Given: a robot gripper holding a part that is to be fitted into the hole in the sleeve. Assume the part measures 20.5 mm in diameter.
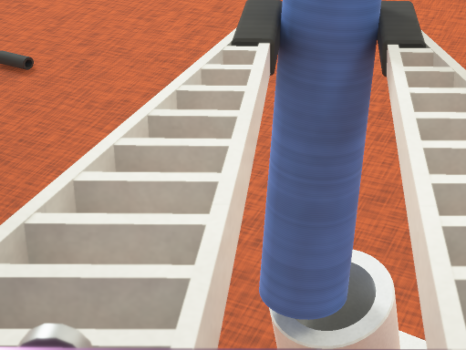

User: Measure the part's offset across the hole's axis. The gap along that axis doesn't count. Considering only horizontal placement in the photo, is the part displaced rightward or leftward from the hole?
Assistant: It's displaced leftward.
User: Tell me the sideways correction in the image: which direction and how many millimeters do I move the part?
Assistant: Right, 6.3 mm
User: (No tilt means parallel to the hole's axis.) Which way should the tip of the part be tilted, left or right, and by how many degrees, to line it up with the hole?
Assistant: Right, 13 degrees
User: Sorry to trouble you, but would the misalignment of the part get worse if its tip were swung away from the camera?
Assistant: No
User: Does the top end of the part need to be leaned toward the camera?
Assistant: Yes
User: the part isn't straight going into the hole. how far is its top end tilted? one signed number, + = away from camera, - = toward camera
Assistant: +10°
